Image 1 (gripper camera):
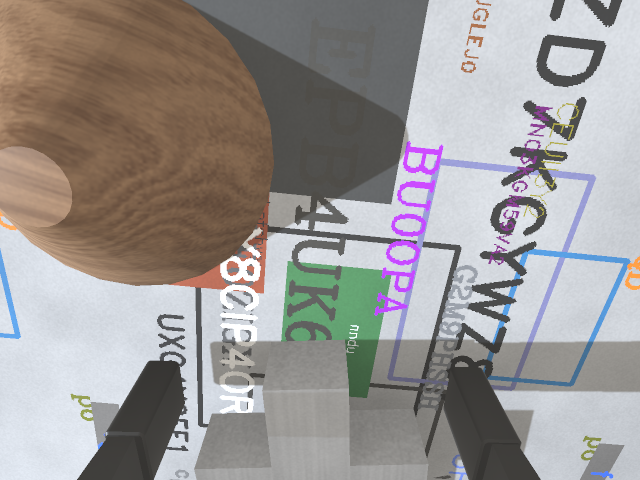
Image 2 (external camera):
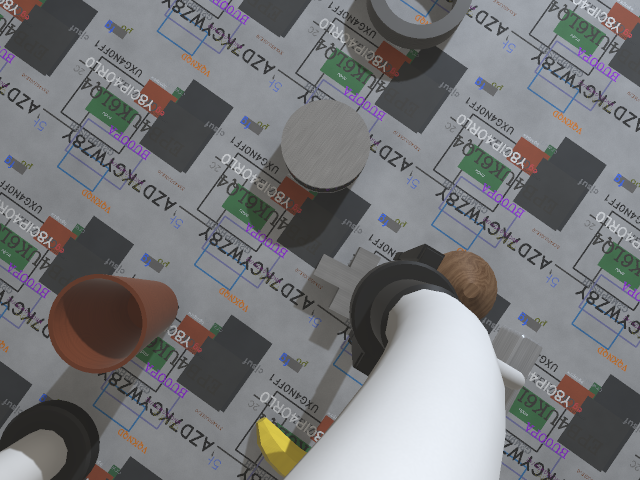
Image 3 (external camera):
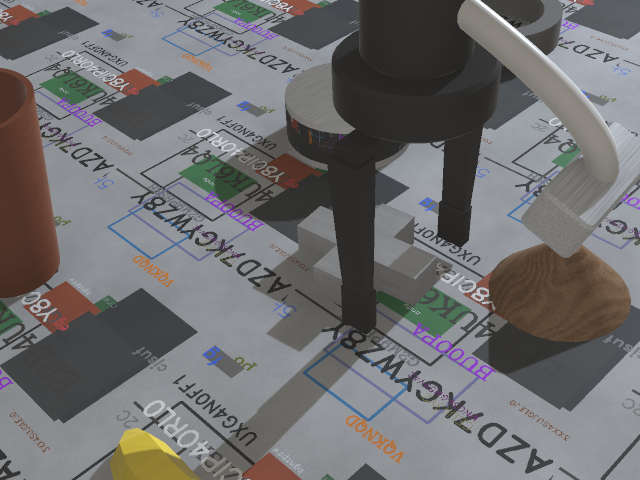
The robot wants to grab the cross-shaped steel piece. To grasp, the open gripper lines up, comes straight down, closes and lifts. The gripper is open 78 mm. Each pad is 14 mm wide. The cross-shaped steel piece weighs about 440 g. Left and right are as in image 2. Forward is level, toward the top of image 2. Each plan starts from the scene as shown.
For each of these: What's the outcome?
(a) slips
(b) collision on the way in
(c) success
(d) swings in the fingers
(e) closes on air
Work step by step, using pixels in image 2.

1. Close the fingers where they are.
Open fingertips: (360, 331) and (399, 264)
Their height above the table: 8 mm
Way in: clear.
The fingers overlap it by 12 mm from their tips.
Width at the pads: 22 mm
Once gripped, the pads press on it head-on.
Weight: about 440 g
Center of mass: (354, 282), 30 mm horizontally from the middle of where it's gripped
The pads can hold that.
Answer: c

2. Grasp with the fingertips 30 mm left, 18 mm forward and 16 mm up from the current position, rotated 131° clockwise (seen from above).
Open fingertips: (338, 241) and (364, 319)
Their height above the table: 25 mm
Way in: clear.
Between the pads: nothing. They close 5 mm short of it.
Answer: e

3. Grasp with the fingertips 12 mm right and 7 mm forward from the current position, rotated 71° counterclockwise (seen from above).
Open fingertips: (367, 260) and (417, 320)
Their height above the table: 8 mm
Way in: a finger hits the cross-shaped steel piece at (373, 254).
Answer: b
